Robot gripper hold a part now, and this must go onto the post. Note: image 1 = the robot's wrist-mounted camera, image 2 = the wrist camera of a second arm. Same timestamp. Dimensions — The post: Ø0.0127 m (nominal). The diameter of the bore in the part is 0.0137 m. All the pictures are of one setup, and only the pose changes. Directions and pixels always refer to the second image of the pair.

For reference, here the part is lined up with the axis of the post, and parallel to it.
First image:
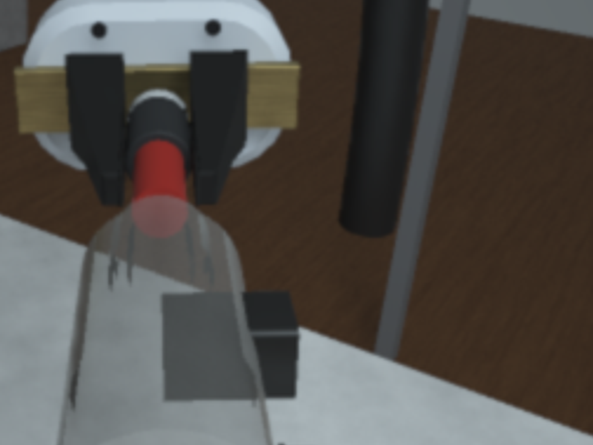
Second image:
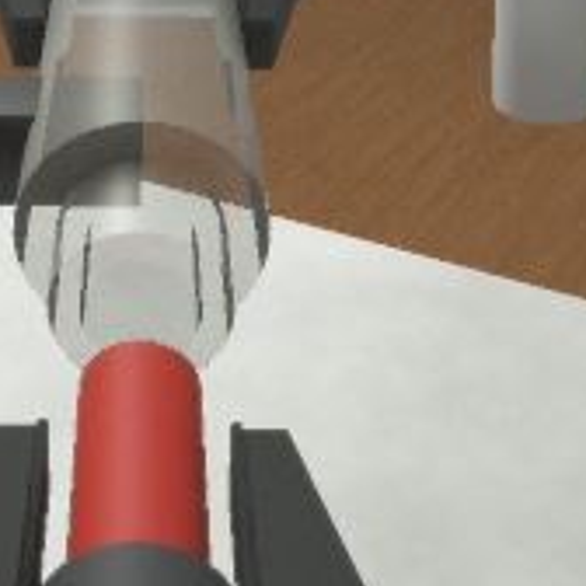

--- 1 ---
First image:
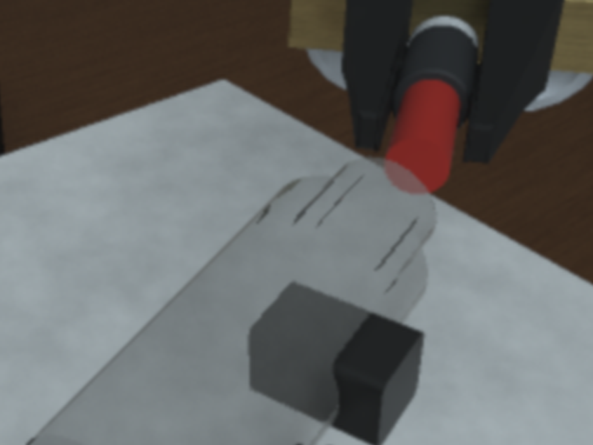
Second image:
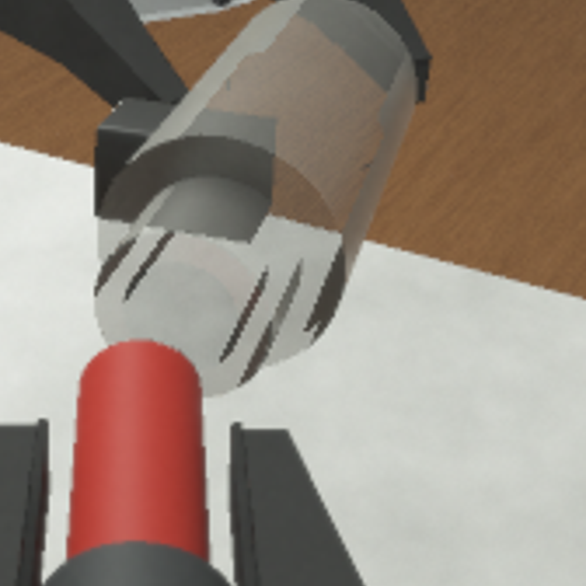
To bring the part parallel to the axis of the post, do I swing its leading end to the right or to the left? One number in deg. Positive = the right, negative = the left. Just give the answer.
18
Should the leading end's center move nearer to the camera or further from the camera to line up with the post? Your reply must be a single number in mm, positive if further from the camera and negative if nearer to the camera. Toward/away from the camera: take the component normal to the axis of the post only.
-1.2
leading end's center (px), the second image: (180, 316)
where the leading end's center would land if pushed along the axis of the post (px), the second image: (183, 399)
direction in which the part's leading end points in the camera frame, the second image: [-0.33, 0.30, -0.89]
